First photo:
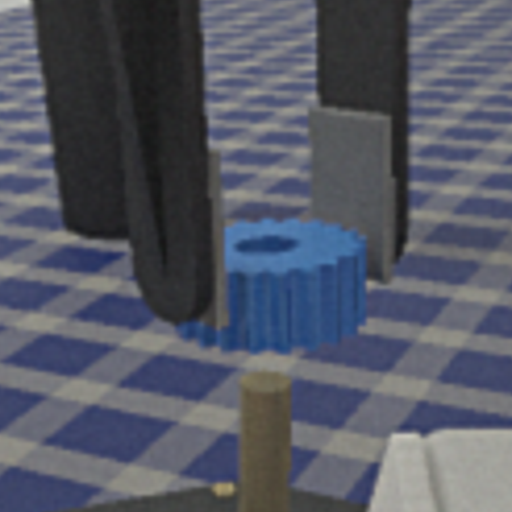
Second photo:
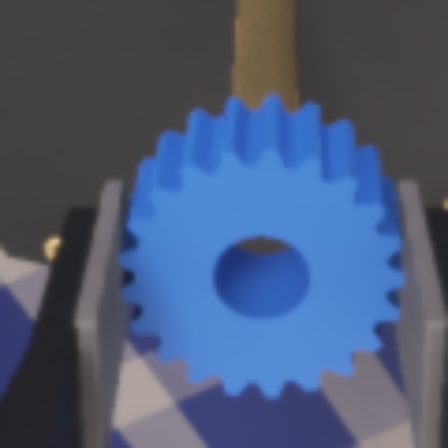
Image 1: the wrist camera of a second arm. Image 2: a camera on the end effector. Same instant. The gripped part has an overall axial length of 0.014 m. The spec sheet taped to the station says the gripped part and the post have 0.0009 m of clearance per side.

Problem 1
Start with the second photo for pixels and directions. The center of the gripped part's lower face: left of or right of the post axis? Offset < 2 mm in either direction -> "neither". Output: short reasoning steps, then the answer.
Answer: Leading end at (263, 215), post at (265, 154)
Gap along the axis ≈ 11.9 mm
Pushed straight on, it lands at (263, 163)
Its miss has a component of 2.2 px left
Scale that way ≈ 7.65 px/mm
Offset = 2.2 / 7.65 = 0.3 mm
So: neither
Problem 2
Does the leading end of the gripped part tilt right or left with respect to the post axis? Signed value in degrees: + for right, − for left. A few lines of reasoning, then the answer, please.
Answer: Leading end at (263, 215)
10 mm back along its center line: (262, 260)
If it were straight, that would be at (264, 264)
The difference has a component of 2.0 px left
At about 8.64 px/mm, that's 2.0 / 8.64 = 0.2 mm
Its rear end leans asin(0.2 / 10) = 1° that way, so its leading end points right
So: 1
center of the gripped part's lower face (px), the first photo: (269, 320)
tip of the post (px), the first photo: (265, 380)
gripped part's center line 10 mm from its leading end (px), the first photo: (267, 265)
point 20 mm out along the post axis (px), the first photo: (266, 274)
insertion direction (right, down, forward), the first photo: [0.04, 0.93, 0.37]
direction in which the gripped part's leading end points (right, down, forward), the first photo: [0.09, 0.94, 0.34]
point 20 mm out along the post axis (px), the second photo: (266, 244)
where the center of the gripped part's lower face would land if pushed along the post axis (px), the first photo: (269, 383)
